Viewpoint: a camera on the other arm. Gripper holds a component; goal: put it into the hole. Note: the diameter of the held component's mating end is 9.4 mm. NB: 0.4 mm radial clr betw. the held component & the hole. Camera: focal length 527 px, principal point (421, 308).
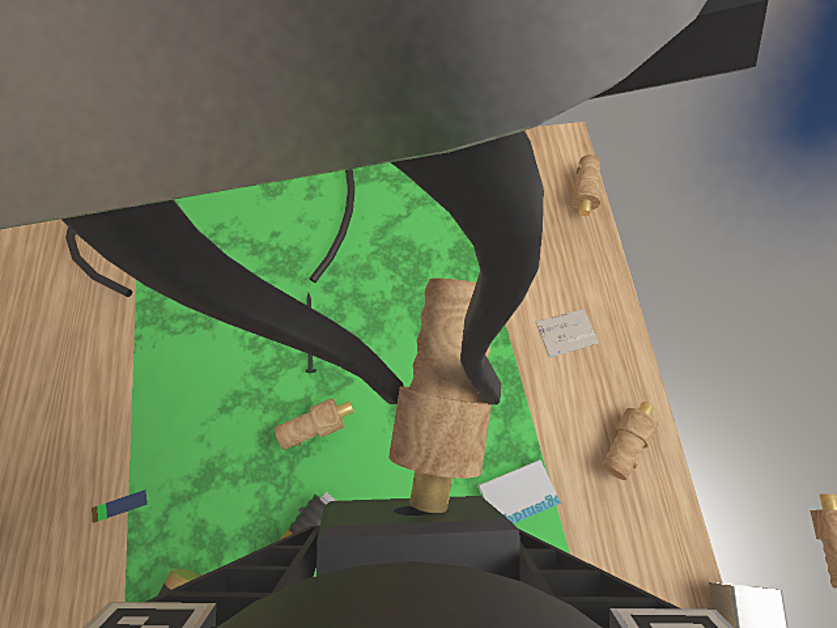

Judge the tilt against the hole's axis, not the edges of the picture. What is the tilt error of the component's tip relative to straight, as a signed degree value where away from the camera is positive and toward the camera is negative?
+4°

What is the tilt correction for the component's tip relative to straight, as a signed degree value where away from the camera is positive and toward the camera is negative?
-4°

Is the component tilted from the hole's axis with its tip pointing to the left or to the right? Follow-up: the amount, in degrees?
left, 9°

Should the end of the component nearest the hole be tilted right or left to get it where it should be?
right

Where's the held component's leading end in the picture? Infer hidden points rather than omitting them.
(428, 506)

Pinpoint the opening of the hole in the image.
(413, 510)

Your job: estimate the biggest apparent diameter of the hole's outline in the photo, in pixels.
40 px

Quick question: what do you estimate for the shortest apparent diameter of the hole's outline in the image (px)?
10 px

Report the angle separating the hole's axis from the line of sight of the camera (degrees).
77°

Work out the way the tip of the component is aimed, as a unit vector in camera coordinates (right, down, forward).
[-0.16, 0.99, -0.07]

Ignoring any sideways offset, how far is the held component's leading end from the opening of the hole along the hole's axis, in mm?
1.5 mm

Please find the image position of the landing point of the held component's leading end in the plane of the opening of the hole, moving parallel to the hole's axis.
(428, 513)

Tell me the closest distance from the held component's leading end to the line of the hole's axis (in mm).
4.3 mm
